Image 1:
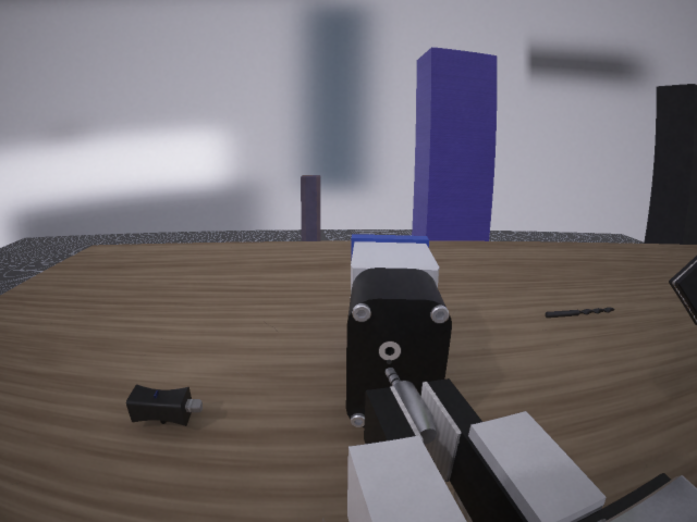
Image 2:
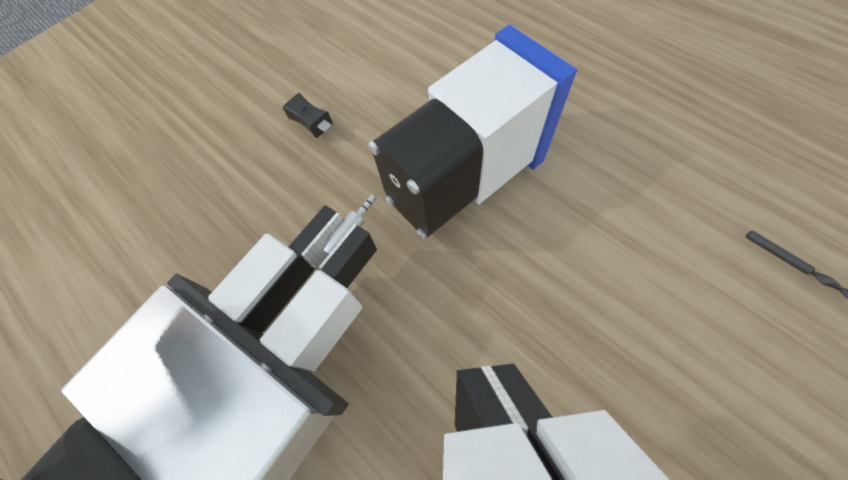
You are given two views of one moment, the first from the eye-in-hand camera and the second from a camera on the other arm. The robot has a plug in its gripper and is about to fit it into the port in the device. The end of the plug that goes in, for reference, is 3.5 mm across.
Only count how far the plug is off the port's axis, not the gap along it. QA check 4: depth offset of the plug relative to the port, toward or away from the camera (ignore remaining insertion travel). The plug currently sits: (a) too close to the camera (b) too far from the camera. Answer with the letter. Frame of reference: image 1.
b
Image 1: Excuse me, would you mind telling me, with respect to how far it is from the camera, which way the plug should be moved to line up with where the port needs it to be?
Nearer the camera
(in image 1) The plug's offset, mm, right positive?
-0.8 mm
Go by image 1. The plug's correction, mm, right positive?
0.8 mm
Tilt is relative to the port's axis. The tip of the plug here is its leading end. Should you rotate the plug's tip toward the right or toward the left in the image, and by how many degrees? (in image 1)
Toward the right, 15°
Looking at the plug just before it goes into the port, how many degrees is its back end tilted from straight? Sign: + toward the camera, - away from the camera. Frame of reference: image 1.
-2°
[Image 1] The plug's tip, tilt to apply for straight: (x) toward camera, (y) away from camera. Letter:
y
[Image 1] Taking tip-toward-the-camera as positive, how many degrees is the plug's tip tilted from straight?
2 degrees
